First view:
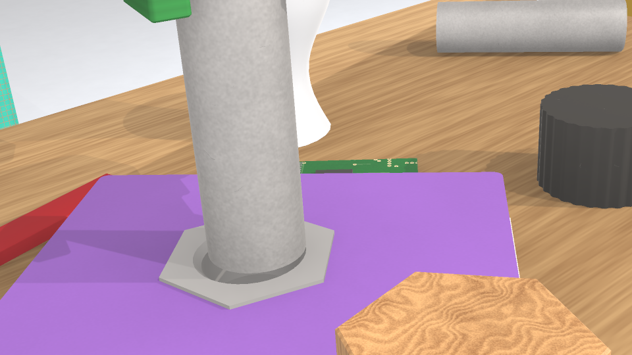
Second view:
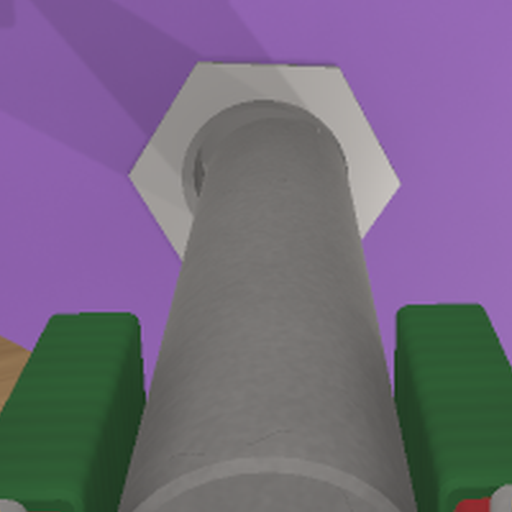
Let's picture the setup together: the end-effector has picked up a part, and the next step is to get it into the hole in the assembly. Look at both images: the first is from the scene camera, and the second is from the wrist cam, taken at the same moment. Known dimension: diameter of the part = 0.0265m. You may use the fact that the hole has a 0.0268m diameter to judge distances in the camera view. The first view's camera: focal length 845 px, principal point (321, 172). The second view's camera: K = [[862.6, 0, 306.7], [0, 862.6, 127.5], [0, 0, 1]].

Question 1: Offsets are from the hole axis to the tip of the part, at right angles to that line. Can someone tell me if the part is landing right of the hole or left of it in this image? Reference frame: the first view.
It's landing right of it.

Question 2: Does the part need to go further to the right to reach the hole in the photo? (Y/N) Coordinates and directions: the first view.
N
